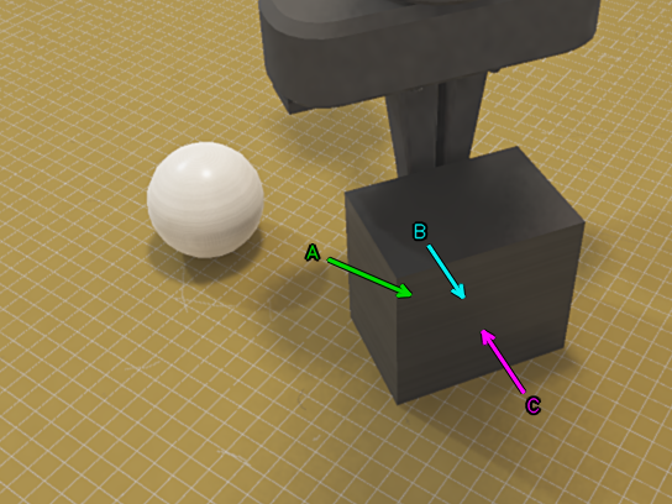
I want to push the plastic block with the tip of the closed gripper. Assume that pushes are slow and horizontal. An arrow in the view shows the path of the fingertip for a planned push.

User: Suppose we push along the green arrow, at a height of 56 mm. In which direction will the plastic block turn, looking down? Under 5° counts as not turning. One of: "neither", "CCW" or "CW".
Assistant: CCW
